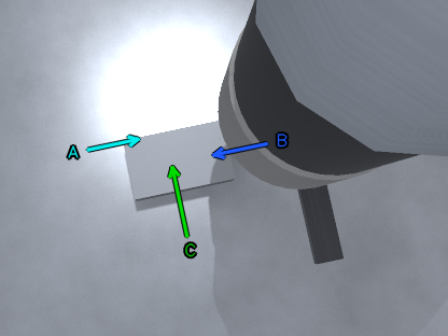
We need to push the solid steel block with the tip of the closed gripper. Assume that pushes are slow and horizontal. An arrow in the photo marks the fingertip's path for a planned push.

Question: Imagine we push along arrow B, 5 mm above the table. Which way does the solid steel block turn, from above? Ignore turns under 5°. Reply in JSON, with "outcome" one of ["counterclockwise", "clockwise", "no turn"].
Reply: {"outcome": "no turn"}

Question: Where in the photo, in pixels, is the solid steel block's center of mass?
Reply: [178, 161]

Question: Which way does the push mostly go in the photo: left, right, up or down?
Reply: left

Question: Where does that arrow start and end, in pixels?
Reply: From [266, 143] to [214, 154]
